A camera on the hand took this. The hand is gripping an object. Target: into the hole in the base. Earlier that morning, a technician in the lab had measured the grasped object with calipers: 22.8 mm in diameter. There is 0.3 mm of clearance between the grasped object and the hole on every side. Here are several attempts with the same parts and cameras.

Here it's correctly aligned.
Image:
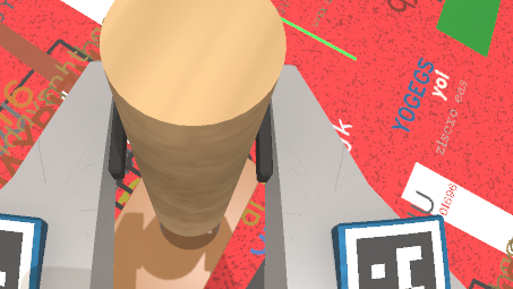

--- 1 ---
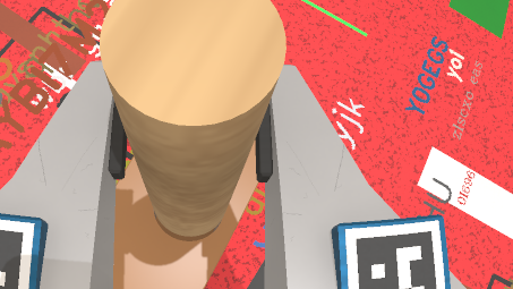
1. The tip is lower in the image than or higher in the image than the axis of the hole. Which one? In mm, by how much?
0.1 mm lower
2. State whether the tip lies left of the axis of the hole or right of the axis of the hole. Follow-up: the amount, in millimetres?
0.1 mm left
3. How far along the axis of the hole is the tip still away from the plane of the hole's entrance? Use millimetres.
Hard to tell when looking along the axis: roughly 5 to 22 mm. A side view would help.

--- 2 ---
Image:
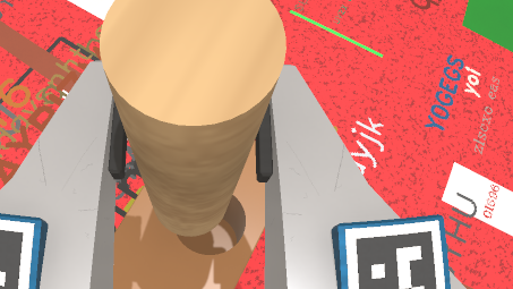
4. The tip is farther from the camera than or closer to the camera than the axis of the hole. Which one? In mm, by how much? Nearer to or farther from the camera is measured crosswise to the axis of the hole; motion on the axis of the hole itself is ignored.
3.3 mm farther
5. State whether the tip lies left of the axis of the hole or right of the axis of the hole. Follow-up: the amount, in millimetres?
6.5 mm left
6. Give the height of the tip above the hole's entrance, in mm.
10.2

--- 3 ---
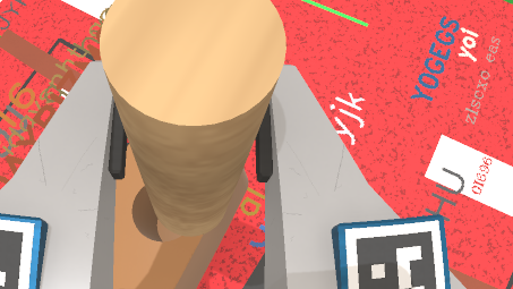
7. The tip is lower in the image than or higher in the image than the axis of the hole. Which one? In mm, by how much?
1.6 mm lower
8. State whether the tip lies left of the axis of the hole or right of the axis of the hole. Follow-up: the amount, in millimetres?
14.6 mm right
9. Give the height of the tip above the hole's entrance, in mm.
23.0

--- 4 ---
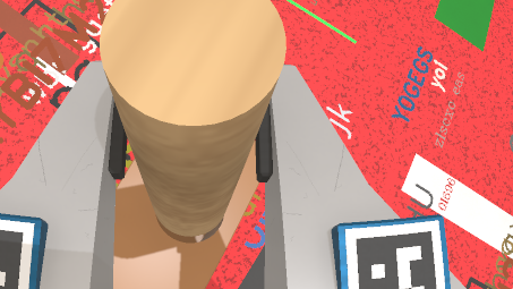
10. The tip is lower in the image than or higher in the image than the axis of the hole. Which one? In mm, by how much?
0.5 mm higher
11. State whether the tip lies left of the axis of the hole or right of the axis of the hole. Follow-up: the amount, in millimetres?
1.8 mm left
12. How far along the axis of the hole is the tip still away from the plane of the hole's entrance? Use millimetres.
Hard to tell when looking along the axis: roughly 7 to 24 mm. A side view would help.

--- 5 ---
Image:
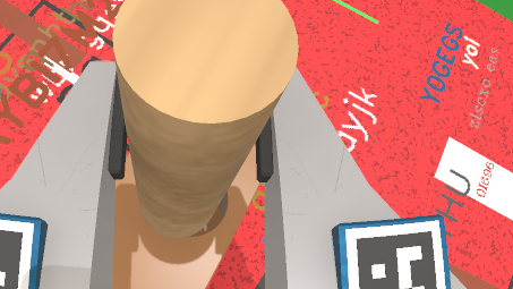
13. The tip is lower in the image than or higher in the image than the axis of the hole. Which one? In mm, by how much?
1.2 mm lower
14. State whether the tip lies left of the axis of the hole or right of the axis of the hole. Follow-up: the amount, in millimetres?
4.1 mm left
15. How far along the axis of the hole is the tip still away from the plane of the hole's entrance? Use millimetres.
Hard to tell when looking along the axis: roughly 0 to 12 mm. A side view would help.

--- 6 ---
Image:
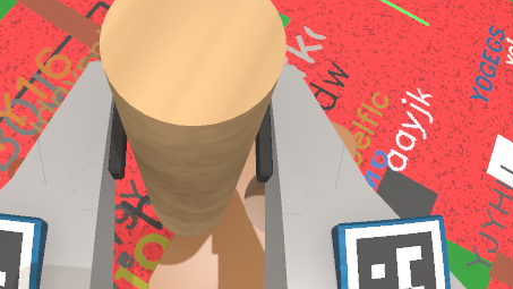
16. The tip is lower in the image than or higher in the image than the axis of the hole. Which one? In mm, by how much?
0.0 mm
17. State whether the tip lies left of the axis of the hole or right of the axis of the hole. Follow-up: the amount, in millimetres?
28.6 mm left
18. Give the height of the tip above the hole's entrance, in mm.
2.7

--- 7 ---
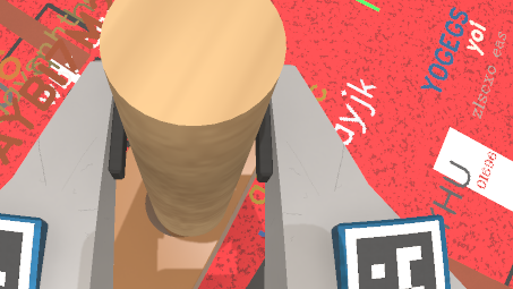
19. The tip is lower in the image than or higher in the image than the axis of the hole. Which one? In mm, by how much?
0.6 mm lower
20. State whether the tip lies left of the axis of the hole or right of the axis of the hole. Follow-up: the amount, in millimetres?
4.4 mm right
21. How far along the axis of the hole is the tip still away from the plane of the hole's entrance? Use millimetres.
Hard to tell when looking along the axis: roughly 5 to 22 mm. A side view would help.
